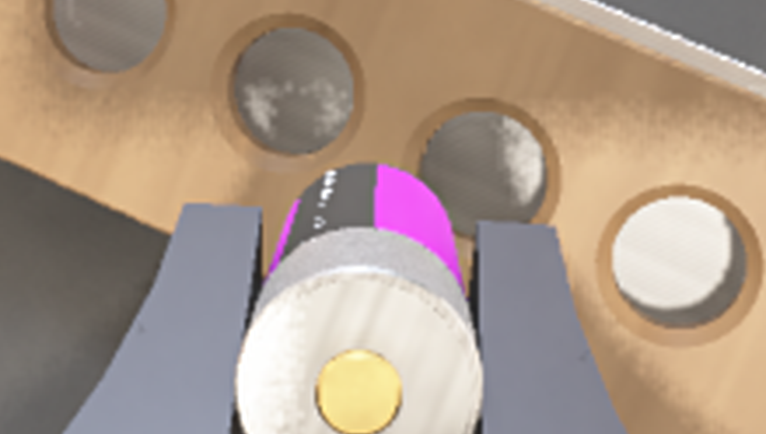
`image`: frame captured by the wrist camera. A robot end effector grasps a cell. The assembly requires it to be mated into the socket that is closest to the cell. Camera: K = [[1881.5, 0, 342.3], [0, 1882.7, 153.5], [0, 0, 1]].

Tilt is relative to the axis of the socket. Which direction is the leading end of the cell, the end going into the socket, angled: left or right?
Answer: left

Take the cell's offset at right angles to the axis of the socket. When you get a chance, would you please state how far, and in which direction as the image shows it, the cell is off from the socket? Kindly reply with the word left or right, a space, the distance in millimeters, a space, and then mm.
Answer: left 3.2 mm

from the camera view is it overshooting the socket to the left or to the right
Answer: to the left

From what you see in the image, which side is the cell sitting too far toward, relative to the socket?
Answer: The left
